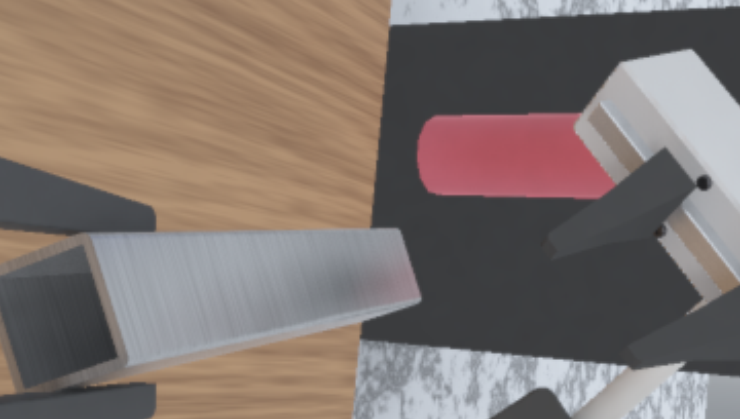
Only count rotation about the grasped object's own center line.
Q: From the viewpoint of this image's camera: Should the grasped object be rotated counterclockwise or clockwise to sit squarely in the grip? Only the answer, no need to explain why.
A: Clockwise
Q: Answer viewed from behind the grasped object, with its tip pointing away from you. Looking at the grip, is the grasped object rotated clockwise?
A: No
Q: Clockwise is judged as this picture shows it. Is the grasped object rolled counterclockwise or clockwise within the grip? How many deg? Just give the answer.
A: 17° counterclockwise
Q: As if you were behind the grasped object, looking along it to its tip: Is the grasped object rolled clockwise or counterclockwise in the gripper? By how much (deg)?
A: 17° counterclockwise
